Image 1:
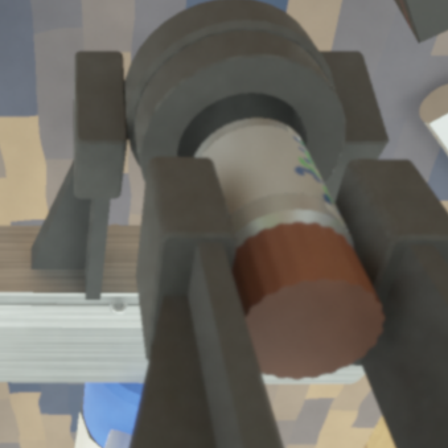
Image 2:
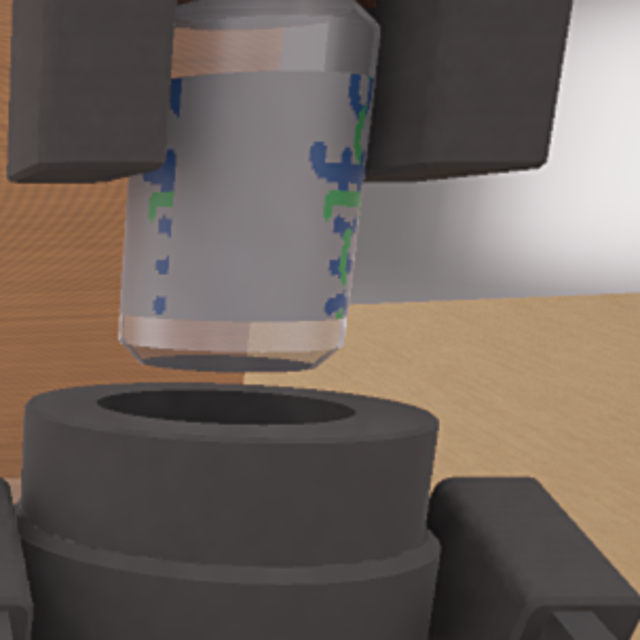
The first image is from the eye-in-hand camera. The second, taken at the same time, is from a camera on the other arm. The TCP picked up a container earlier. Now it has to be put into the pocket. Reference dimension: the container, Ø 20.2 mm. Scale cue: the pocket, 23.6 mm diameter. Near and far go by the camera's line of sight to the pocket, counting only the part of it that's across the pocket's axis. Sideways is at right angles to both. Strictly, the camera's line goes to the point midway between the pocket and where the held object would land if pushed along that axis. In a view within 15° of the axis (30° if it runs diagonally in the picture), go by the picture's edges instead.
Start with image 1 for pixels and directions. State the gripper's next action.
It's lined up and straight, so push it straight in.
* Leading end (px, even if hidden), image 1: (245,162)
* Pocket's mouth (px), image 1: (241,150)
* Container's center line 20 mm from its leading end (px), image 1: (271,230)
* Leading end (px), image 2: (226,363)
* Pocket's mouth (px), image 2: (222,405)
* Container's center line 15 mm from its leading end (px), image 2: (240,196)
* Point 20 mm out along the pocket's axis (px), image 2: (242,184)
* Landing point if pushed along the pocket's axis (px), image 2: (222,405)
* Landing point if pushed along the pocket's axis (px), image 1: (241,150)
